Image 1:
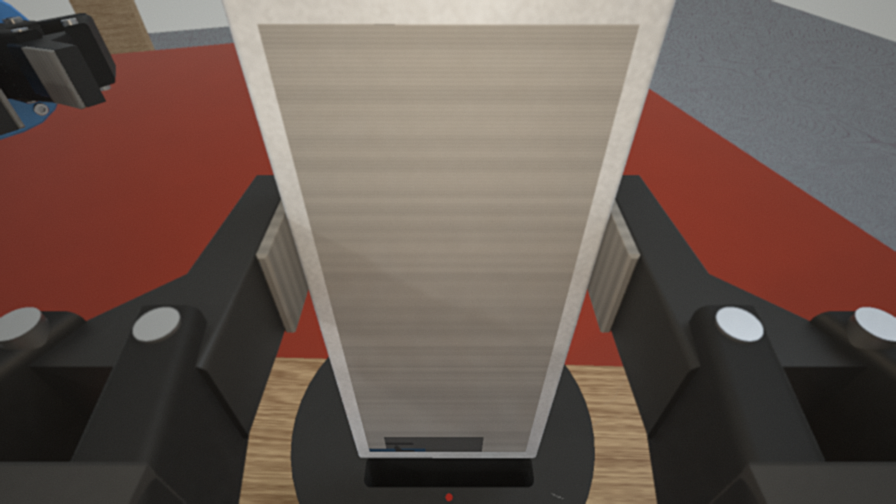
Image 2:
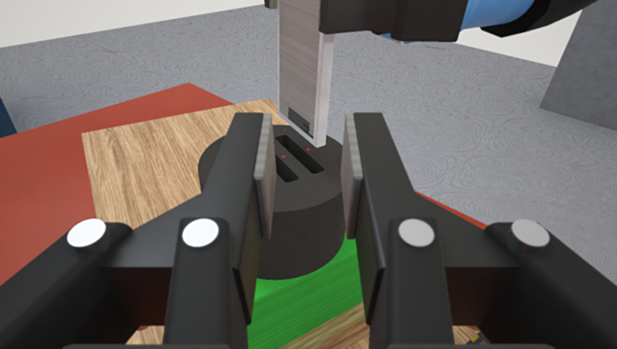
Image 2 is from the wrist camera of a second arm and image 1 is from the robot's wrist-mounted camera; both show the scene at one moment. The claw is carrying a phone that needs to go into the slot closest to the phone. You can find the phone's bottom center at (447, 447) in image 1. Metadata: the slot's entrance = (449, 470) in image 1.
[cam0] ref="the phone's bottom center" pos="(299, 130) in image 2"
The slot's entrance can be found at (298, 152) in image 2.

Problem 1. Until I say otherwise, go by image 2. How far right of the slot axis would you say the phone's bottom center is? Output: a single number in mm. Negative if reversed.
0.6

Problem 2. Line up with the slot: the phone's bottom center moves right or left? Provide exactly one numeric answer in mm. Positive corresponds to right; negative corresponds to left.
-0.6

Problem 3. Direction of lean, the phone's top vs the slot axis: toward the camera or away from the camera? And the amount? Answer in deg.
0°
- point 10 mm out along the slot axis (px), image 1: (449, 456)
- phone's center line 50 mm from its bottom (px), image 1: (447, 339)
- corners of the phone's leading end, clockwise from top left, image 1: (365, 438), (529, 439), (531, 455), (363, 455)
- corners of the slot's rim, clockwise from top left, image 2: (273, 137), (285, 134), (326, 170), (312, 174)
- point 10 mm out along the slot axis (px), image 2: (298, 139)
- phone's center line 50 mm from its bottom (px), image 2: (302, 51)
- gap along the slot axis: 17.0 mm
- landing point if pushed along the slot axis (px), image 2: (299, 153)
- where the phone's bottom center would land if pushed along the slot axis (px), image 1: (447, 471)
